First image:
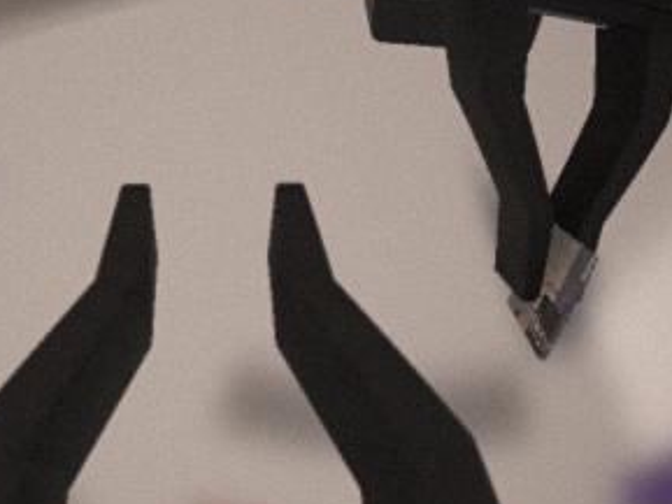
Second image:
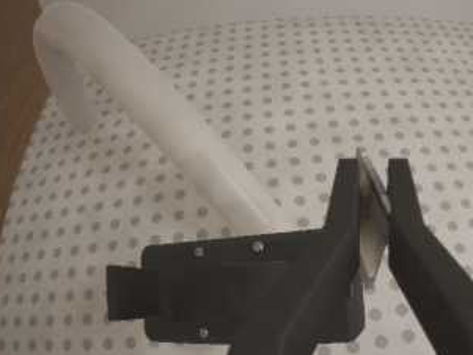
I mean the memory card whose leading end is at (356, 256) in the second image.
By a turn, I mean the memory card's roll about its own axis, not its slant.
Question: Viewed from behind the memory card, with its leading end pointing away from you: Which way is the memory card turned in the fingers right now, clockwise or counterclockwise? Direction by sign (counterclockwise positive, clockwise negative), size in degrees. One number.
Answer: 17.8
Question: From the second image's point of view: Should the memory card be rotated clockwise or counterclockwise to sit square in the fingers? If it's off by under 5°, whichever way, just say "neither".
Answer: Clockwise
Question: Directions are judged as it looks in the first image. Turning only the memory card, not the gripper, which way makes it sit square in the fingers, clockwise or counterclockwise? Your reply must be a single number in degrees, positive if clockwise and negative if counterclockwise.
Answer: -17.8
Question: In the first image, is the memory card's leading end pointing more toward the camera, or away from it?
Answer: Toward
